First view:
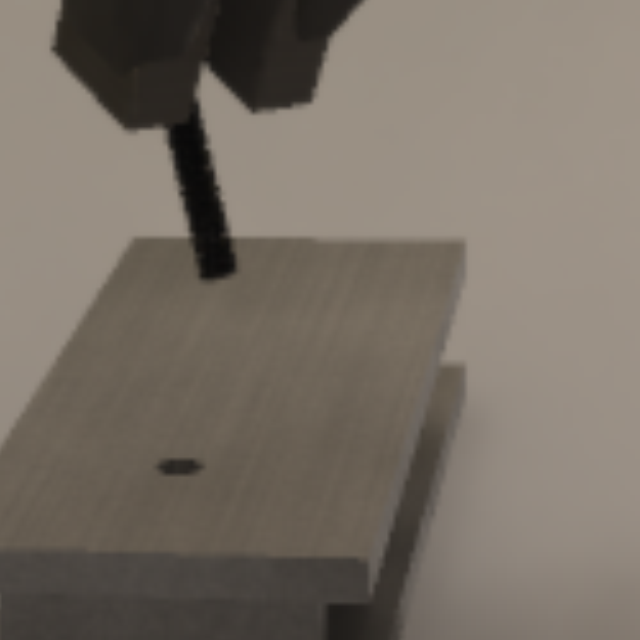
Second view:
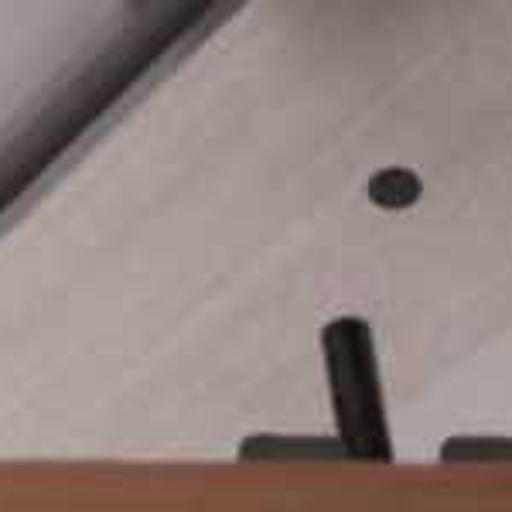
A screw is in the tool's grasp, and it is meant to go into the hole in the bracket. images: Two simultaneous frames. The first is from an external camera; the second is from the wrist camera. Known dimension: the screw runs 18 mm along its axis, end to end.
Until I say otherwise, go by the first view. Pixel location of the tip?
(219, 275)
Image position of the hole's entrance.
(179, 467)
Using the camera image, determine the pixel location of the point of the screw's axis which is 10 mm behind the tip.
(186, 135)
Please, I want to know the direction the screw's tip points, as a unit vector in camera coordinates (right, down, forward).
[0.25, 0.92, 0.30]
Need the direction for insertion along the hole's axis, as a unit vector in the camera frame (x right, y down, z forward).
[0.05, 0.91, 0.40]
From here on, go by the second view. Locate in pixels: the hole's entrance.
(394, 188)
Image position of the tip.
(345, 330)
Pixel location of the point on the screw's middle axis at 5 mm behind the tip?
(358, 403)
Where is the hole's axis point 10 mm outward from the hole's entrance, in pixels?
(398, 299)
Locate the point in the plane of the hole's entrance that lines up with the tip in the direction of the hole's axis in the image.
(343, 176)
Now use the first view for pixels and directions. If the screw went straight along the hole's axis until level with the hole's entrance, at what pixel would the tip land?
(223, 461)
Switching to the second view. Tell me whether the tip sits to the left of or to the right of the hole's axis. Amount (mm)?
left, 3 mm
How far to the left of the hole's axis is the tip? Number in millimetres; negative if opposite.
3
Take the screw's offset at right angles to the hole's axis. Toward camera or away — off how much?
1 mm toward the camera.
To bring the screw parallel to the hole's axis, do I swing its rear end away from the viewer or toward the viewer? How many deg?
toward, 10.8°
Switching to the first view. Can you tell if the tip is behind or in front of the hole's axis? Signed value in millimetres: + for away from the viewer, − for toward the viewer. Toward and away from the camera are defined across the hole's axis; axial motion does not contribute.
1
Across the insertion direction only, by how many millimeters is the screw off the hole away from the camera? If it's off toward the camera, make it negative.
+1 mm
